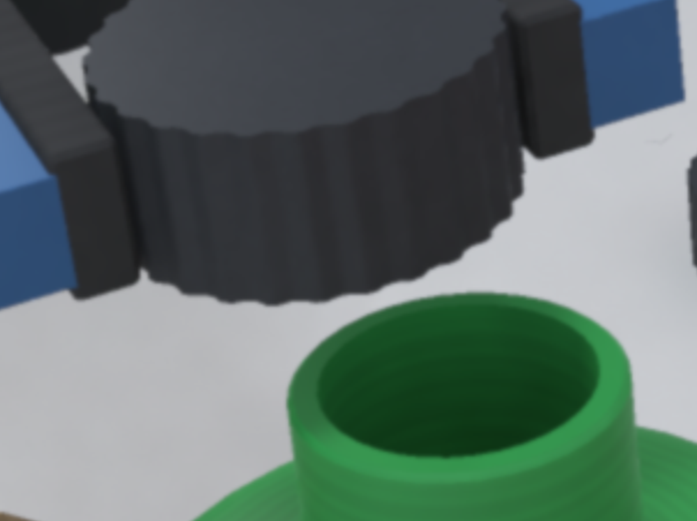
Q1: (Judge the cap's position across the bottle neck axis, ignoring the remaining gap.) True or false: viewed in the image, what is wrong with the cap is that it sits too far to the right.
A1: False

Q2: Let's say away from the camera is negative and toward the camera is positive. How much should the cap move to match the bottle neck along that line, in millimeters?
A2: +9.2 mm
